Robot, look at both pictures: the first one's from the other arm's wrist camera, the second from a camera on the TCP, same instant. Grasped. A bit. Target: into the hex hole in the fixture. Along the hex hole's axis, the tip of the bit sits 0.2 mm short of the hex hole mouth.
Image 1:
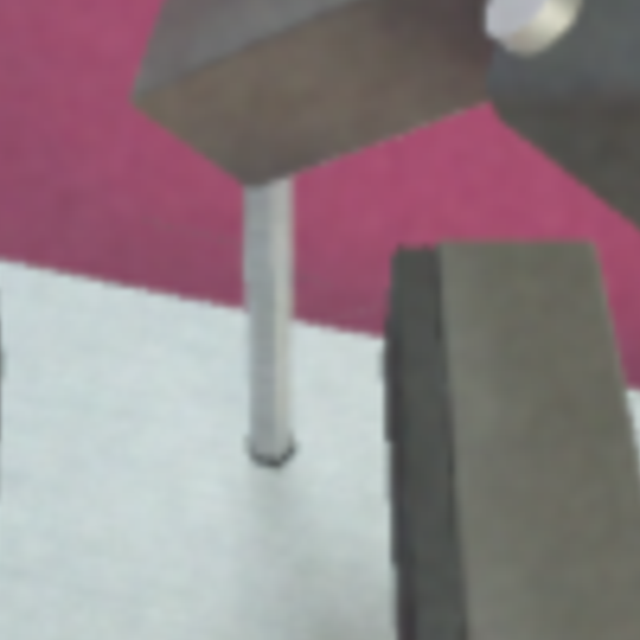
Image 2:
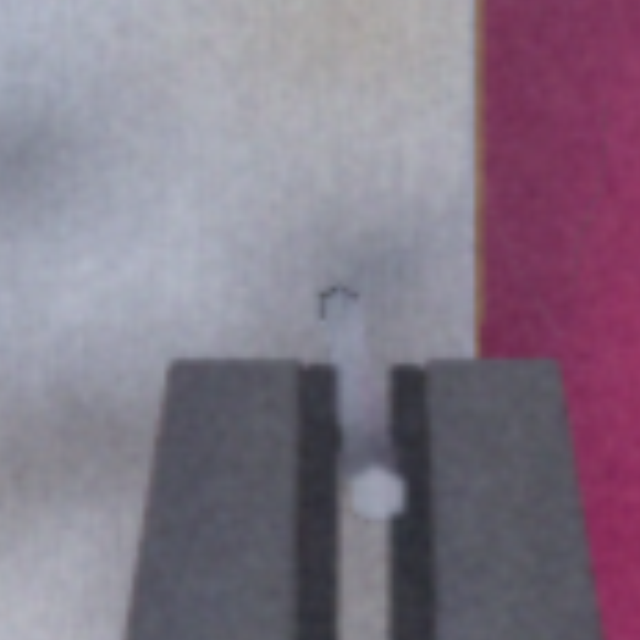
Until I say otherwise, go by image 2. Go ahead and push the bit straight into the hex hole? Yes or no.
No. Swing the bit's back end 2° left, pivoting on its tip. Then slide it straight in.
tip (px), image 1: (270, 443)
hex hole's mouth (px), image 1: (271, 446)
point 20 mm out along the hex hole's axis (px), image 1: (266, 310)
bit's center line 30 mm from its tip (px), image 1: (266, 215)
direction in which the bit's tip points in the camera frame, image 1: [0.04, 0.59, 0.80]
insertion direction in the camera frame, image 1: [0.05, 0.56, 0.82]
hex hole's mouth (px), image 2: (338, 308)
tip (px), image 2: (339, 308)
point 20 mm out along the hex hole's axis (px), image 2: (335, 345)
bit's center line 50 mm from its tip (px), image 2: (360, 419)
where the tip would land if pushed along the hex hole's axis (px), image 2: (339, 307)
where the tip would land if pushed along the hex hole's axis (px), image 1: (270, 444)
